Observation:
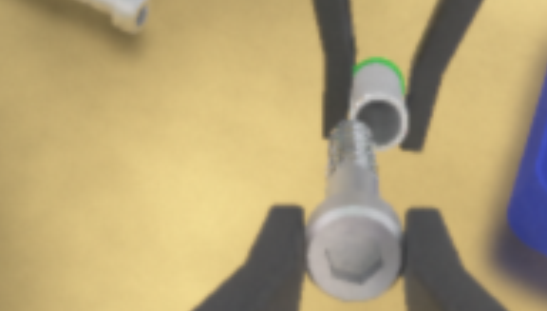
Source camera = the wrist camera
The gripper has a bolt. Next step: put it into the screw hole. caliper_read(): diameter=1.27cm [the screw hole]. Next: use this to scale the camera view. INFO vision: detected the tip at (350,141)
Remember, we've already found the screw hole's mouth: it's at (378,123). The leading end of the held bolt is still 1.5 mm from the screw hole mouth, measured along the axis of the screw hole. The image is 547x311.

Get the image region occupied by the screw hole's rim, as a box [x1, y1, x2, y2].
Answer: [354, 99, 402, 146]
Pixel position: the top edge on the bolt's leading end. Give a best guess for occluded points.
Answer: (351,119)
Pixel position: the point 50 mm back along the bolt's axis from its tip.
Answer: (352,204)
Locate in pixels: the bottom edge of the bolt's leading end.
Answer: (350,162)
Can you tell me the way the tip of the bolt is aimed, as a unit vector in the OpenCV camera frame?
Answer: [-0.01, -0.37, 0.93]
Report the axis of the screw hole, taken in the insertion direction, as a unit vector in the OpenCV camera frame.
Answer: [0.02, -0.36, 0.93]
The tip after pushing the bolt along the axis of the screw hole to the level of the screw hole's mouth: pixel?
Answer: (351,139)
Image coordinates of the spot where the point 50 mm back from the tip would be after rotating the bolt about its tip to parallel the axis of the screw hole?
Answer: (346,201)
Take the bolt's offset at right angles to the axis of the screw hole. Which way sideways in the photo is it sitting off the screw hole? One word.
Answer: left
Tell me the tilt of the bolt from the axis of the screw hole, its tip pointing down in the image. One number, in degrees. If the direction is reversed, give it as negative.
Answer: -1
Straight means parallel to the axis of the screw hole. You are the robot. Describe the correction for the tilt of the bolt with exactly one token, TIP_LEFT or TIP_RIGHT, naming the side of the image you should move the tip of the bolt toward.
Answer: TIP_RIGHT
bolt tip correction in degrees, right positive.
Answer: 2
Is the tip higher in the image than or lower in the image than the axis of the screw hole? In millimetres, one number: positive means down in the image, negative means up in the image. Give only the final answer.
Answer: 4.6
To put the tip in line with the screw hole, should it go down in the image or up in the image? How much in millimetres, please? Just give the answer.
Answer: up, 4.6 mm
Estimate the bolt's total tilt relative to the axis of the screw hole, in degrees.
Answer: 2°
